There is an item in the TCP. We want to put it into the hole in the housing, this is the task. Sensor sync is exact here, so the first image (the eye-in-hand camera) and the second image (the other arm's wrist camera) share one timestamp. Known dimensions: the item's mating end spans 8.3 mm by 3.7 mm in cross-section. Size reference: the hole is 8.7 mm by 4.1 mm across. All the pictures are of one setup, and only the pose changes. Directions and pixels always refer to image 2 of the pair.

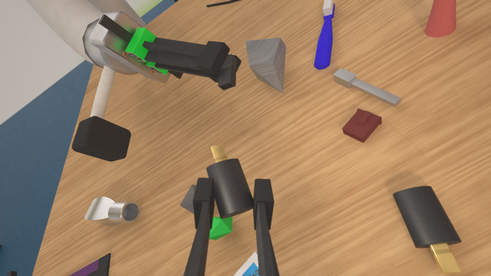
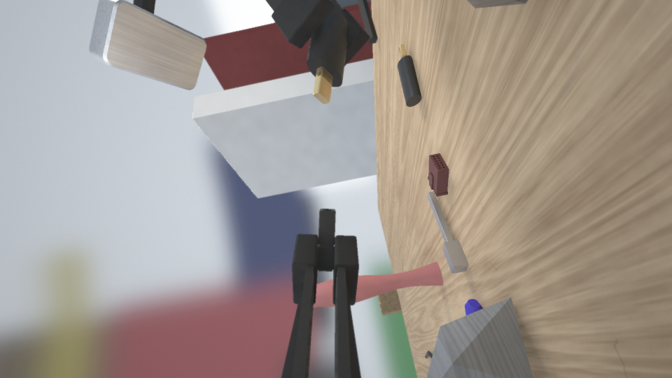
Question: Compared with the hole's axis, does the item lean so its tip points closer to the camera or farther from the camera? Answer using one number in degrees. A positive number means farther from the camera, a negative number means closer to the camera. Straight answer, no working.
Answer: -20
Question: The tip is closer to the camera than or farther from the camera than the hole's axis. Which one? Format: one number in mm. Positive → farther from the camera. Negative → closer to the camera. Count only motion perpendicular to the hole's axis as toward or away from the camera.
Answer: -2.7
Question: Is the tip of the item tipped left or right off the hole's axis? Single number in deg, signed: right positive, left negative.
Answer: -5
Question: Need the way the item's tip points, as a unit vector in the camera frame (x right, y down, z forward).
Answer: [-0.11, 0.94, -0.33]

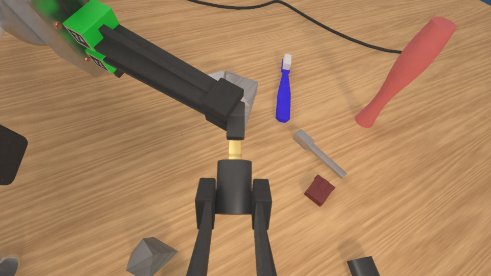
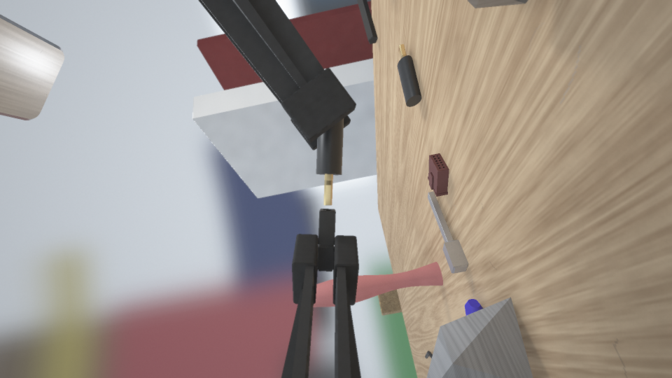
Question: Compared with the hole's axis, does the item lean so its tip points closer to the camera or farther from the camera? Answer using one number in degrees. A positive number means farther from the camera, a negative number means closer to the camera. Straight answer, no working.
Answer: 0
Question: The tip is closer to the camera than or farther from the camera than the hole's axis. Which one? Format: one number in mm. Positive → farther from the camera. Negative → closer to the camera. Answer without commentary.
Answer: 0.0
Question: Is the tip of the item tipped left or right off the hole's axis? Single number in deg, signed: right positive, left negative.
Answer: 0
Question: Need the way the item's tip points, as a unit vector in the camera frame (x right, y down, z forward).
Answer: [-0.04, 1.00, 0.02]

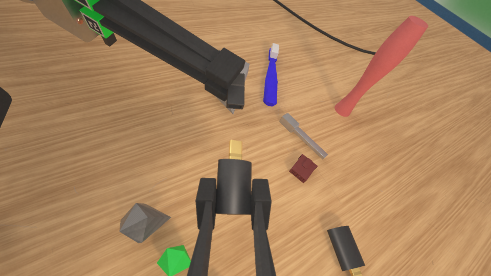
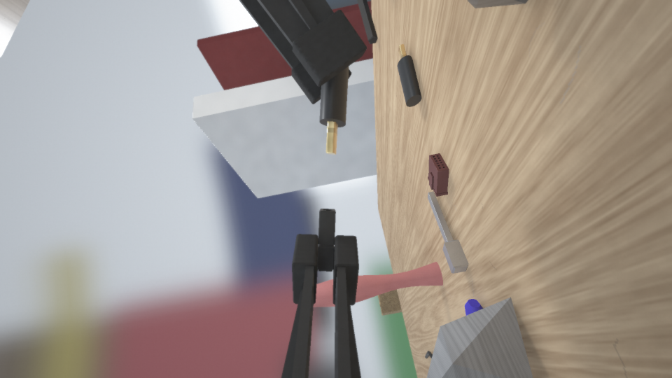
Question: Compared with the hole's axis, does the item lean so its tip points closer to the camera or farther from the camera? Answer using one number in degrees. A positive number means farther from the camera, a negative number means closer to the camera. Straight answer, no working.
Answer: 0
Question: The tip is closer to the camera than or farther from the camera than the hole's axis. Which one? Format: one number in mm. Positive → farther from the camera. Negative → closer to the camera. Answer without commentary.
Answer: 1.1
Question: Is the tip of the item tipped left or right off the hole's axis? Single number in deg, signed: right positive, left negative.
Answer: -1
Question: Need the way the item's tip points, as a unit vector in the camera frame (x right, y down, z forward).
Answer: [-0.05, 1.00, 0.02]
